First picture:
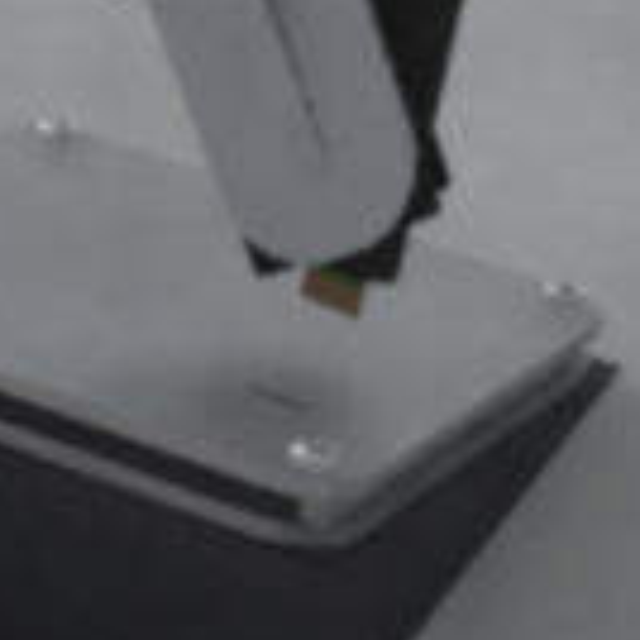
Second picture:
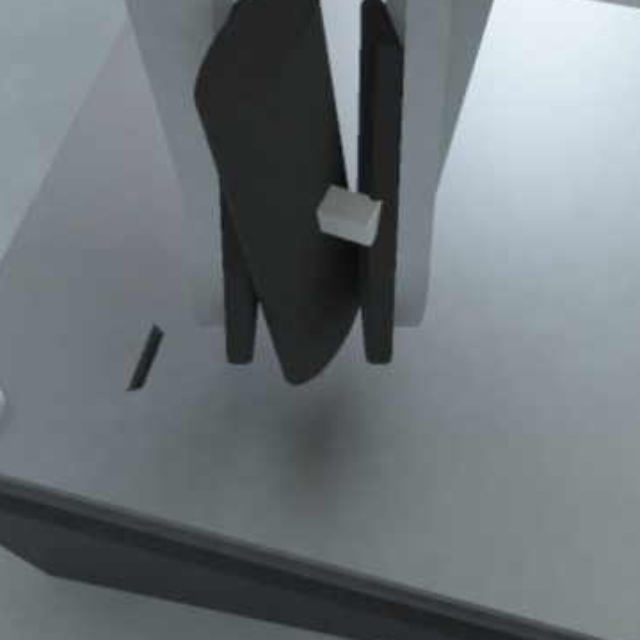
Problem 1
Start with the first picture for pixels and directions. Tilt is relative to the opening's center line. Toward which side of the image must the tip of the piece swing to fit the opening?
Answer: Left
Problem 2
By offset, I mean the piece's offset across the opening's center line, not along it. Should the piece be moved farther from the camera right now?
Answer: No
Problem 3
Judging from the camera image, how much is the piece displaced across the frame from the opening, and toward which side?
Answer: 2.5 mm toward the right
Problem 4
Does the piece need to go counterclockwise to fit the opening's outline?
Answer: Yes
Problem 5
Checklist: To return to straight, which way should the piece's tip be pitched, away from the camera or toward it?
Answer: The tip should be pitched 6° toward the camera.
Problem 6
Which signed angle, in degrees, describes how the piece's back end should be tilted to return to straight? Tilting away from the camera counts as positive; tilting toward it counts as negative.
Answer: +6°
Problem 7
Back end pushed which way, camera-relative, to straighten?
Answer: Away from the camera.
